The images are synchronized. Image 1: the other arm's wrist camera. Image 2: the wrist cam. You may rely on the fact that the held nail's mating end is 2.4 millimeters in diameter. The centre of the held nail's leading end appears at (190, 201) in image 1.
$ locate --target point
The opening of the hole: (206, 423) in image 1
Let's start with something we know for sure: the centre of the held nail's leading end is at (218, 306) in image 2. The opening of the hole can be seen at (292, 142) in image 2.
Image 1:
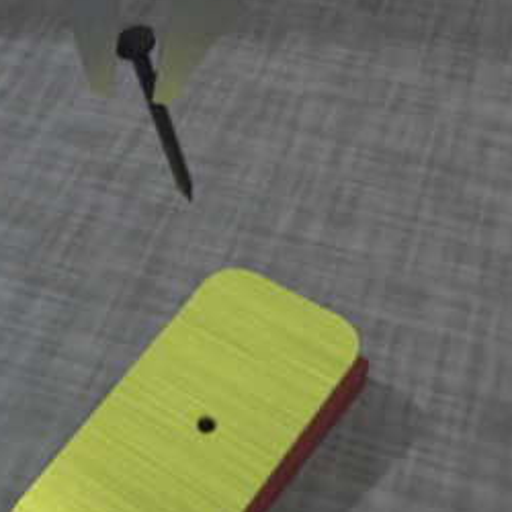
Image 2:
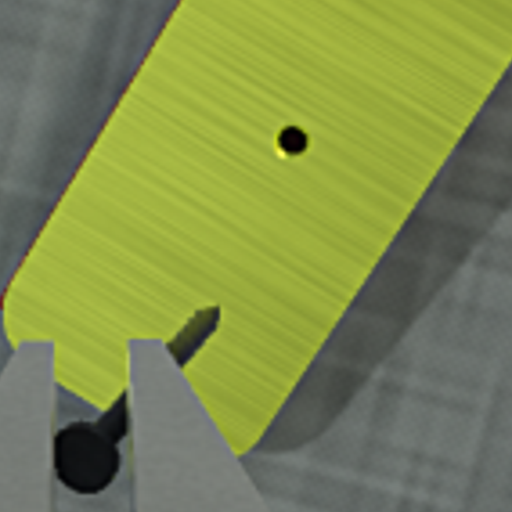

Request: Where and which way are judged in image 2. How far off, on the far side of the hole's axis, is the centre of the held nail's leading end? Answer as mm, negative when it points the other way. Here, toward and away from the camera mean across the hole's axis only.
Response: -2.5
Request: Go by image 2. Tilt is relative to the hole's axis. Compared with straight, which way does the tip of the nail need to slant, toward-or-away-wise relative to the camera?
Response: Away from the camera
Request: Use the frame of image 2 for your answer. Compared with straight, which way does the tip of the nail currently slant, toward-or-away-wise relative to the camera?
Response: Toward the camera
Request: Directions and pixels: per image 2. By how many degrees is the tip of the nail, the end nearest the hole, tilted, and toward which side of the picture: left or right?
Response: 12° to the right
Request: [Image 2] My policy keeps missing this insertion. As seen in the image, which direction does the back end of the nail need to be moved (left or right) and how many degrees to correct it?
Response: Right, 12 degrees
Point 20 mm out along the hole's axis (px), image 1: (205, 371)
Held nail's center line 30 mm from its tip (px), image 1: (135, 45)
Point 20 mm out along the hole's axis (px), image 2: (279, 192)
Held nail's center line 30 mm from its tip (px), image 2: (86, 455)
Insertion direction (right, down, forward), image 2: [0.16, -0.19, 0.97]
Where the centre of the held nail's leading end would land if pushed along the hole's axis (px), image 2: (276, 117)
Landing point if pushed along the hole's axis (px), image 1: (197, 409)
